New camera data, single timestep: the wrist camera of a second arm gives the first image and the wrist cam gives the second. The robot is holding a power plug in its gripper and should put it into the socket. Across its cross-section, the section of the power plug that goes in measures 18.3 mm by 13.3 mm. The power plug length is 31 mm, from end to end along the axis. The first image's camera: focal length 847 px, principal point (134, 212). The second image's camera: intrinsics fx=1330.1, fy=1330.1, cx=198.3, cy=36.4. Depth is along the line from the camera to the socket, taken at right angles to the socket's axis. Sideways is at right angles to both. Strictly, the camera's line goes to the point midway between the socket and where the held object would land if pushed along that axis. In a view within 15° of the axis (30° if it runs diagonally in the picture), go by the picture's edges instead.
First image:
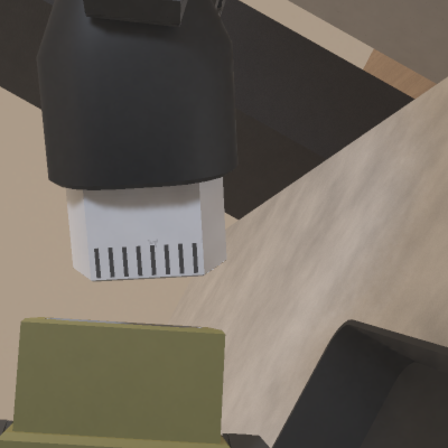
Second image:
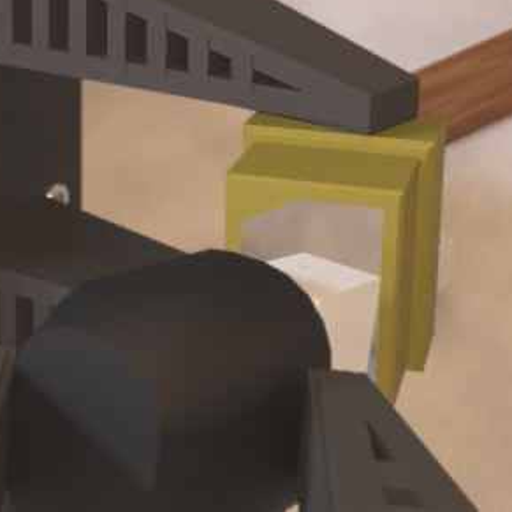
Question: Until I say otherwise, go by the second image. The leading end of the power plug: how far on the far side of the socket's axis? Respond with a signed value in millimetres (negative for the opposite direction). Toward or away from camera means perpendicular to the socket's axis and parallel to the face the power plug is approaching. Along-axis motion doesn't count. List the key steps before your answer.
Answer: The second image: tip at (303, 352), socket at (308, 293)
The first image: tip at (150, 262), socket at (123, 323)
Let g be the gap along the axis, d the offset away from the second image's camera, and s the offset to the right in the second image
s ≈ 2.1 mm
In the second image it looks 4.9 mm out along the axis: 0.42 g + 0.91 d - 0.02 s = 4.9
In the first image it looks 7.4 mm out along the axis: 1.0 g - 0.01 d + 0.01 s = 7.4
Solving: g = 7.4 mm, d = 2.0 mm
Answer: 2.0
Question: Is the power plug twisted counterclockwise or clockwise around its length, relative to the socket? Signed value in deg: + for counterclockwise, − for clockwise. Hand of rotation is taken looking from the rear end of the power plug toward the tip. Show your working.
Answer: Across its tip, its midline runs from (289, 447) to (317, 256)
Matched to the socket, that would run from (295, 449) to (311, 254)
So it's rolled about 4° clockwise
Answer: -4
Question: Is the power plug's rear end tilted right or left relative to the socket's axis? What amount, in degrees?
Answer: 22° left
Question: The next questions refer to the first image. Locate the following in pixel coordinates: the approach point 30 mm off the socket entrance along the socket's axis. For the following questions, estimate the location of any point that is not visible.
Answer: (139, 75)
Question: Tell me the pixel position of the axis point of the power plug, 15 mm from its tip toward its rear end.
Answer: (141, 138)
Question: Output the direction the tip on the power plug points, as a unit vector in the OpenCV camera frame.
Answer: [0.07, 0.97, 0.23]
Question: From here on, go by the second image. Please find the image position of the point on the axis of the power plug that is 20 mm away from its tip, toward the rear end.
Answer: (171, 407)
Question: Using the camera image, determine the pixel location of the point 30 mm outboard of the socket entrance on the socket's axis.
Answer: (228, 441)
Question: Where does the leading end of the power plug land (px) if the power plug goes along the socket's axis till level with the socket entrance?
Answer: (319, 320)
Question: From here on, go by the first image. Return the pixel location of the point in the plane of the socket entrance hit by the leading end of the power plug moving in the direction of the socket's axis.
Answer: (146, 324)
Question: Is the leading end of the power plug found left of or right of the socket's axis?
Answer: right
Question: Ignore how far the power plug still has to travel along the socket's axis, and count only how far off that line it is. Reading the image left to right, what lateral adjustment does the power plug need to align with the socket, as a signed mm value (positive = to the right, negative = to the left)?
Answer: -2.7 mm
